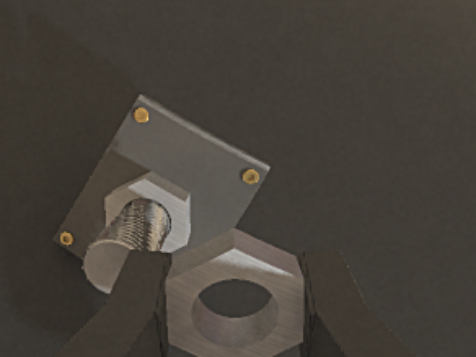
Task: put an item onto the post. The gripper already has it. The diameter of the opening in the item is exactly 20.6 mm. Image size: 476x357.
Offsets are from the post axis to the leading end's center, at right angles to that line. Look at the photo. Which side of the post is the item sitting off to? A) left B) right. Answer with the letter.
B
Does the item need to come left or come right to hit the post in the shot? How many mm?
Left, 33.5 mm
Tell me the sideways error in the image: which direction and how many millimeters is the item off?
Right, 33.5 mm
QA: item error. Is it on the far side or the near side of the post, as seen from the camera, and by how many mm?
Near side, 10.0 mm
